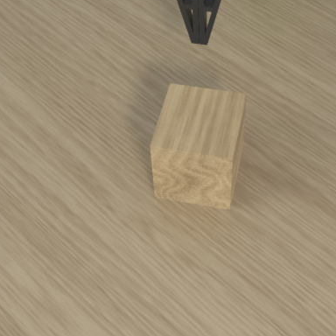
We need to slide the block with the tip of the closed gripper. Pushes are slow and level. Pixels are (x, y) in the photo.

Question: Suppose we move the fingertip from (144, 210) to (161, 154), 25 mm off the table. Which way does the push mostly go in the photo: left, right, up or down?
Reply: up

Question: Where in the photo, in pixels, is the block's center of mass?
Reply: (200, 146)

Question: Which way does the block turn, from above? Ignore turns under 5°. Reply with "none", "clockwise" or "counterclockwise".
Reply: clockwise
